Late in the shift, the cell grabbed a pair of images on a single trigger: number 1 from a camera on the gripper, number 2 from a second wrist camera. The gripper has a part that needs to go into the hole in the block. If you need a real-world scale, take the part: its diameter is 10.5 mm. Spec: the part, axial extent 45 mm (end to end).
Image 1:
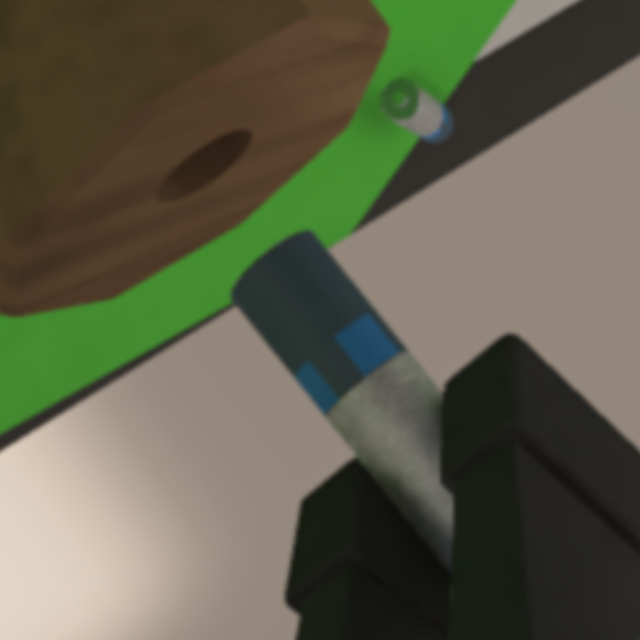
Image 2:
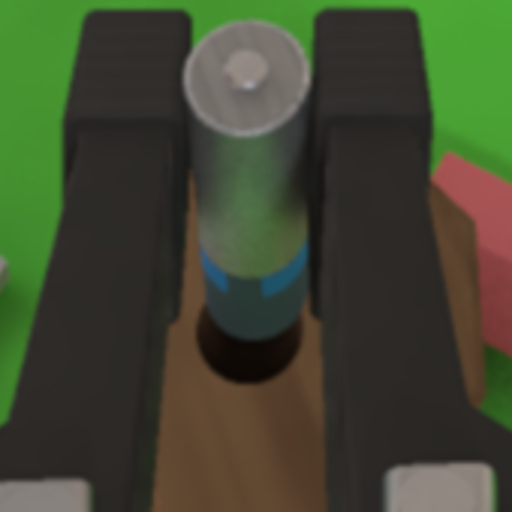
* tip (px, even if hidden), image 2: [256, 288]
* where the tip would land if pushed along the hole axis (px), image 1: [202, 167]
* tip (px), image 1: [269, 262]
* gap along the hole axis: 11.4 mm
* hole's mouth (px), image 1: [204, 166]
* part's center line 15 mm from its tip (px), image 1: [365, 381]
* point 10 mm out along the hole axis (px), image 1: [263, 249]
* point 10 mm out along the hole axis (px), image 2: [254, 292]
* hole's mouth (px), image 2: [250, 328]
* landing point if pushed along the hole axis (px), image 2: [252, 330]
